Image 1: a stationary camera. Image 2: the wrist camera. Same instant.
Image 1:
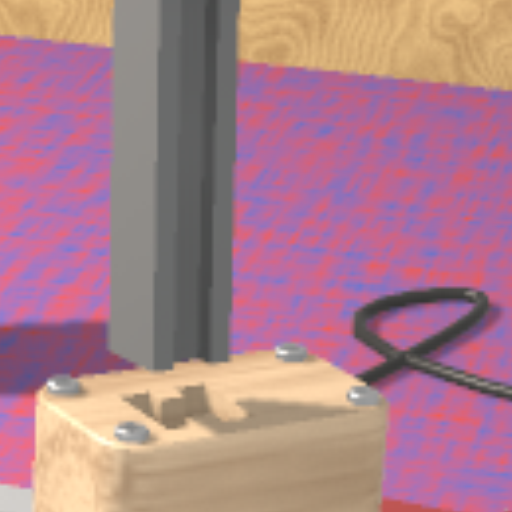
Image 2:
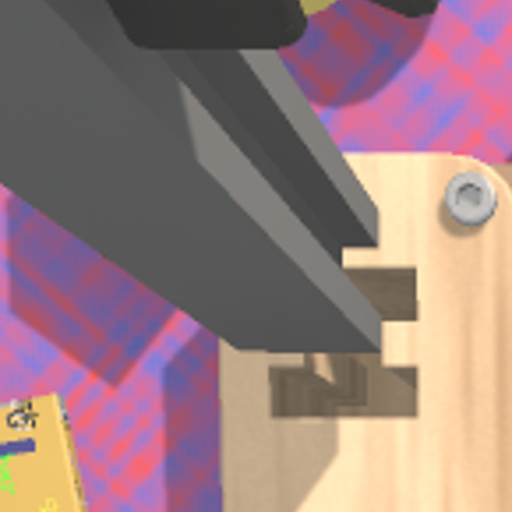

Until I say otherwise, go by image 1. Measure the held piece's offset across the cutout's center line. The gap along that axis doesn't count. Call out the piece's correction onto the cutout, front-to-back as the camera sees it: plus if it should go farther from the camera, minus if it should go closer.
+2.8 mm

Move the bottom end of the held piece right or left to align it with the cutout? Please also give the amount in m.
right, 0.0034 m

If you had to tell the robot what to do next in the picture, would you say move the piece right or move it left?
I'd say move it right.

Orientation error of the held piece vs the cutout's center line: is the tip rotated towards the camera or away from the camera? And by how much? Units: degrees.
towards, 3°

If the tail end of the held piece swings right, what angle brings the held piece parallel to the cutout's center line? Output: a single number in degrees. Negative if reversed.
2
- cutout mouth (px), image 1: (186, 406)
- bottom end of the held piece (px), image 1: (169, 356)
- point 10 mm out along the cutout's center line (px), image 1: (189, 351)
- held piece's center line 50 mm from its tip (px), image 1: (174, 63)
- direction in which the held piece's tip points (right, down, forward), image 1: [-0.02, 0.93, 0.36]
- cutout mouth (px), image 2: (343, 343)
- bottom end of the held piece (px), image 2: (309, 281)
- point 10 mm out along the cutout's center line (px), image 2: (316, 322)
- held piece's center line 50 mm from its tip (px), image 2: (137, 102)
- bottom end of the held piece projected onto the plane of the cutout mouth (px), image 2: (337, 304)
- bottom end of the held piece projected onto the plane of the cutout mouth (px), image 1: (166, 411)

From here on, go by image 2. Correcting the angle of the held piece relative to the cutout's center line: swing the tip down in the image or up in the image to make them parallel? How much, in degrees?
0°
